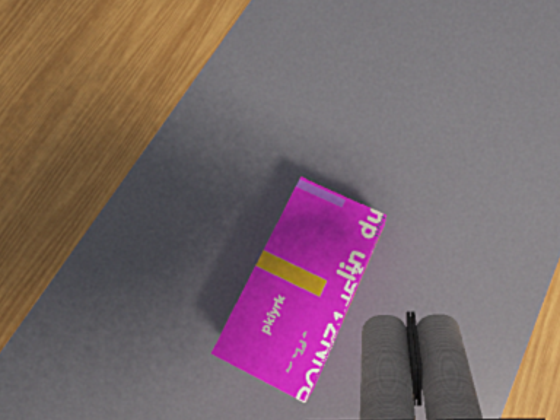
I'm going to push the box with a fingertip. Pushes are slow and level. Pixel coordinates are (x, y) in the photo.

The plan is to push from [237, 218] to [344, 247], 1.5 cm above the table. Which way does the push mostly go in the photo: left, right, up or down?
right

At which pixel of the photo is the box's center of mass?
[307, 282]

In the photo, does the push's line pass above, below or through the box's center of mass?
Above it

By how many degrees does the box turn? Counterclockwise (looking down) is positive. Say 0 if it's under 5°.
-51
